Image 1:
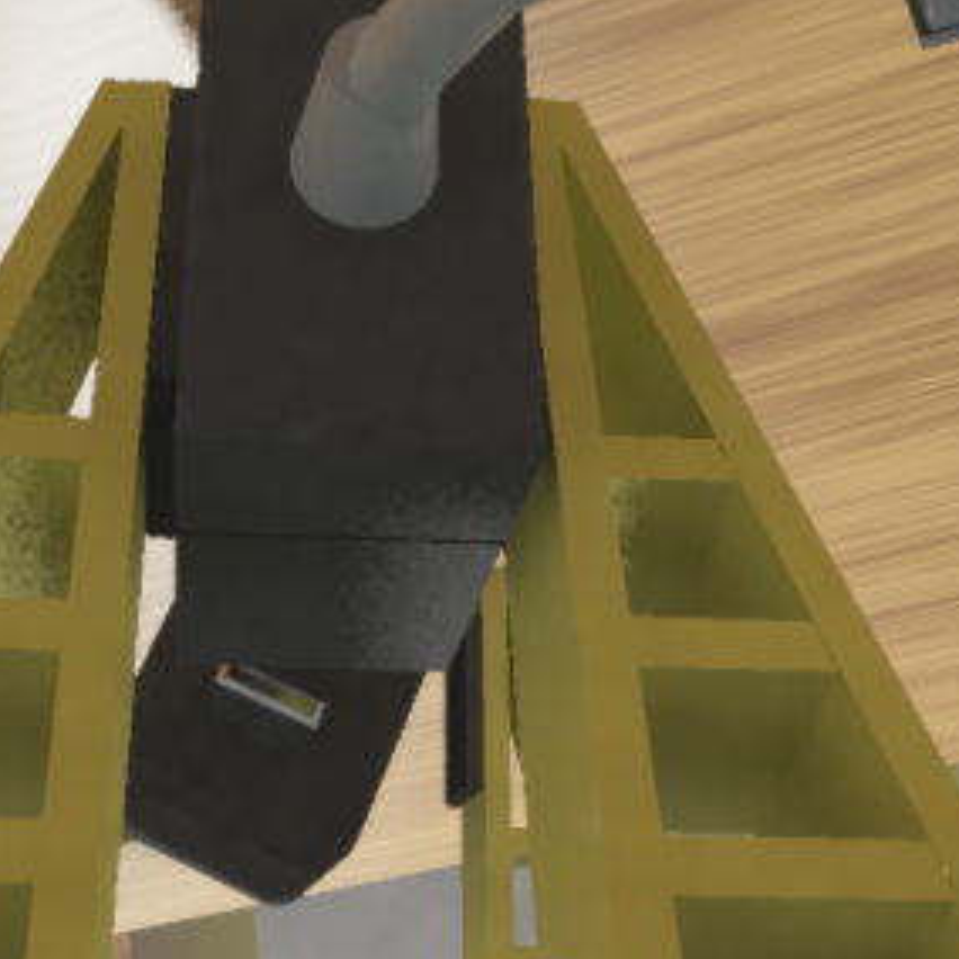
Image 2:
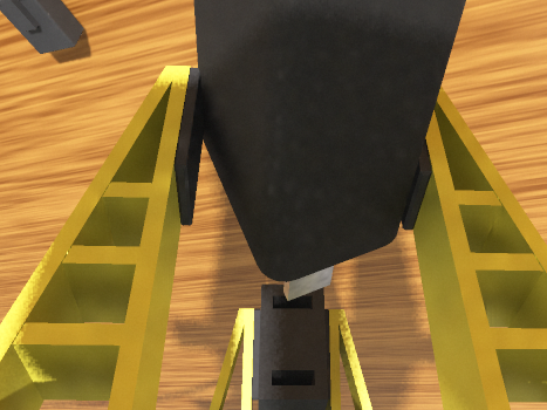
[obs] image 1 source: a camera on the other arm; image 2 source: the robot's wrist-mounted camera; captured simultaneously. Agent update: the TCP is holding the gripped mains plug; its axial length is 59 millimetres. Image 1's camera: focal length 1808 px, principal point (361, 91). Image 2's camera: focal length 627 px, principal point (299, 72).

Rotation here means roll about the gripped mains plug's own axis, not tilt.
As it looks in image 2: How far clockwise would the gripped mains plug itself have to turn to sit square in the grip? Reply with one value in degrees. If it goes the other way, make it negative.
23

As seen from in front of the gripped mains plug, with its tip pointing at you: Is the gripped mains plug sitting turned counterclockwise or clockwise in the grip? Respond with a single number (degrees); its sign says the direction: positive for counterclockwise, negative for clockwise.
-23

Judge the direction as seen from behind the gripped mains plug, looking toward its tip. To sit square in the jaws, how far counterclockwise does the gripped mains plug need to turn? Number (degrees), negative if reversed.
-23

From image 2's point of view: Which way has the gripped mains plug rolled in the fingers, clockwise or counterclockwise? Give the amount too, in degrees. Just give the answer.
23° counterclockwise

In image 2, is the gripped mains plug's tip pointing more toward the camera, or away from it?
away
